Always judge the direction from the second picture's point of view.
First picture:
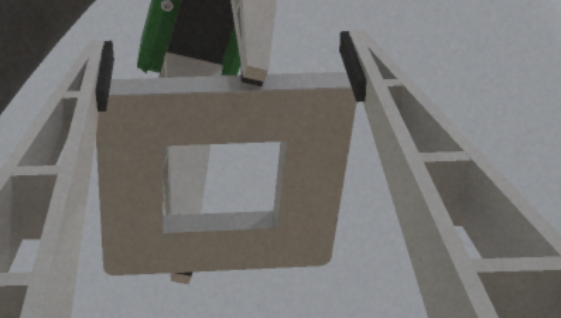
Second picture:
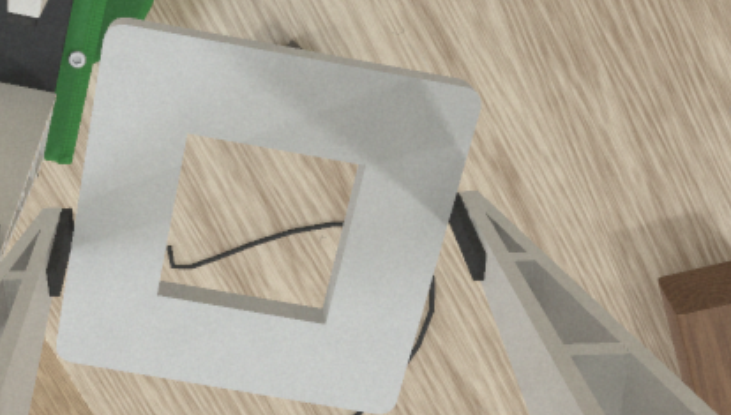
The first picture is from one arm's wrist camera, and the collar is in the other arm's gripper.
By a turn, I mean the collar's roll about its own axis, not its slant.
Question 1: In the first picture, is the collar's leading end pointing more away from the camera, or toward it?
Toward
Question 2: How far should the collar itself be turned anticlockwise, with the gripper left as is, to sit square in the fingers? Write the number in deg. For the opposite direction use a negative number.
13
